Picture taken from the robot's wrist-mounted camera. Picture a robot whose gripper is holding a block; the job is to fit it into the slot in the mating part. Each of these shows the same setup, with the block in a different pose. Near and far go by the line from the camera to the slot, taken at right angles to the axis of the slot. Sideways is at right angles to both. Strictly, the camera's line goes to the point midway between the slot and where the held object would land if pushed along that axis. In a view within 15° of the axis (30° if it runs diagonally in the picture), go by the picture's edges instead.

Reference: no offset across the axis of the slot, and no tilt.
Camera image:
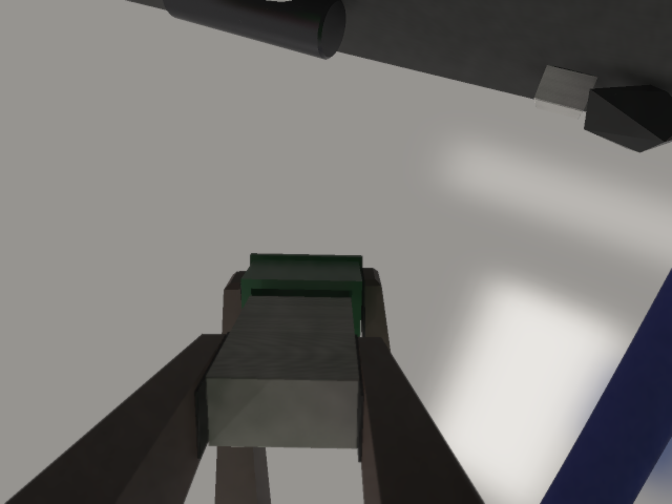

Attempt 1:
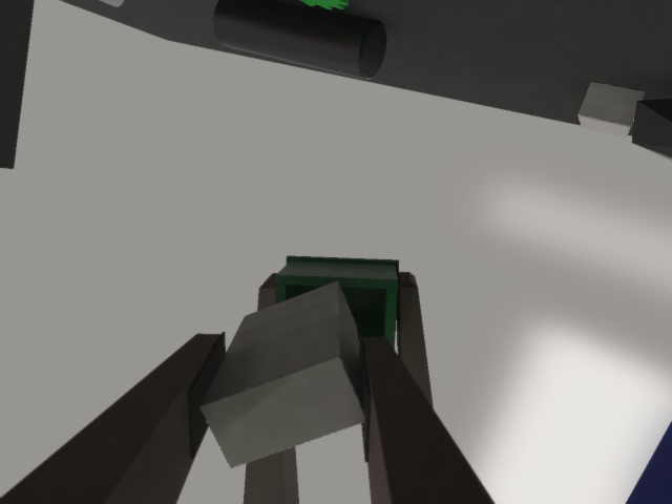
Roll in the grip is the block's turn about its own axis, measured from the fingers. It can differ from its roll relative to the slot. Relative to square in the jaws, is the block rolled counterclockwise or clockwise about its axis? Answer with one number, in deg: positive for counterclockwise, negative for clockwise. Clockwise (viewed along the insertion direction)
+23
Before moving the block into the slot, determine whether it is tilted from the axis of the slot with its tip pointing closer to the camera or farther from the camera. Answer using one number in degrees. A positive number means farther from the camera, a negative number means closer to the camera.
-2
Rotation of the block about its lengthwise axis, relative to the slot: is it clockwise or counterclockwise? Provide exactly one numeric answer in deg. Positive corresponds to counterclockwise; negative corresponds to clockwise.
+23
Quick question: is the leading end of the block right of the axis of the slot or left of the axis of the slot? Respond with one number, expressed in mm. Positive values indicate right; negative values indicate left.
-9
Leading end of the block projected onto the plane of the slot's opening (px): (303, 316)
